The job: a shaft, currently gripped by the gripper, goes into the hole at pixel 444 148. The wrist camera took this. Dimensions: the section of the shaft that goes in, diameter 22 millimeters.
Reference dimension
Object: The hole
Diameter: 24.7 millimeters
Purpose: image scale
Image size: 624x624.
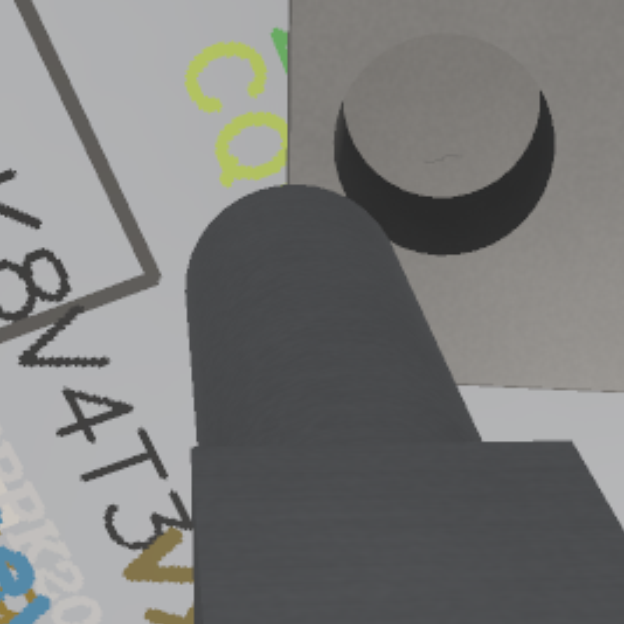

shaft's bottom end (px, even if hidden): (292, 284)
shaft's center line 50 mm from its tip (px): (348, 496)
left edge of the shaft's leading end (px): (204, 279)
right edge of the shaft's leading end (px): (378, 289)
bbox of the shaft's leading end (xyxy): [205, 199, 378, 366]
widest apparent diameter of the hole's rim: 222 px
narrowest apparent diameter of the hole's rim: 220 px
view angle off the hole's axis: 14 degrees
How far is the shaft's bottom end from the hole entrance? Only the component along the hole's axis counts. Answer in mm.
Unclear when looking along the axis: roughly 8 to 27 mm. A look from the side would help.
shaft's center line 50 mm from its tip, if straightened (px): (245, 500)
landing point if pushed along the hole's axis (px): (304, 228)
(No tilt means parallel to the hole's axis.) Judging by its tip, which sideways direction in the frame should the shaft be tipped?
Right
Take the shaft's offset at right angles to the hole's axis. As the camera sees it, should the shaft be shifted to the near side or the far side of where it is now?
the near side
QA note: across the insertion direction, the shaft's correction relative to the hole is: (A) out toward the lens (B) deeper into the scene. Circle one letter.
A
